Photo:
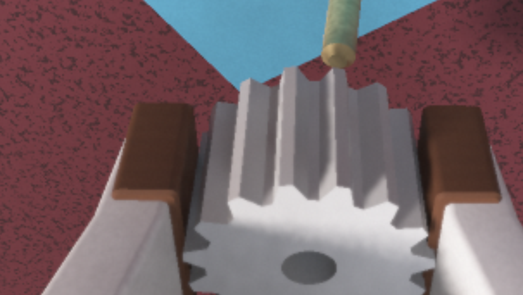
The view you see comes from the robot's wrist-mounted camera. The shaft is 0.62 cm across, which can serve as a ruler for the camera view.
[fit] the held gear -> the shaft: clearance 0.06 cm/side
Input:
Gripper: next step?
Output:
Tilt the held gear's tail end 5.7 degrees left and 3.4 degrees away from the camera, pivoting on its leading end. Move the held gear 2.6 mm right and 3.2 mm away from the camera. Then guide it straight on.
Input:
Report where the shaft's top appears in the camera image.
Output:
(337, 61)
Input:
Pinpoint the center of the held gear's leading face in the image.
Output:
(310, 147)
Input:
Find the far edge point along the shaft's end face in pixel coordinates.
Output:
(336, 68)
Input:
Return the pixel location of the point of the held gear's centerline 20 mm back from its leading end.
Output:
(309, 257)
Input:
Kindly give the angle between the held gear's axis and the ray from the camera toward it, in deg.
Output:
46.3 degrees
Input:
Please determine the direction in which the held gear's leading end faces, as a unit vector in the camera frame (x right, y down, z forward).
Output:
[0.00, -0.63, 0.78]
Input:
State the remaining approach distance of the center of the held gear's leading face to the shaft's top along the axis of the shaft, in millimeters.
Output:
23.4 mm
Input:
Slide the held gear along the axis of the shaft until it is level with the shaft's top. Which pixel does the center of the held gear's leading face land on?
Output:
(324, 46)
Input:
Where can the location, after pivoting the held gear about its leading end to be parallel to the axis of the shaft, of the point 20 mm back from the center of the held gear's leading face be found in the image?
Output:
(293, 260)
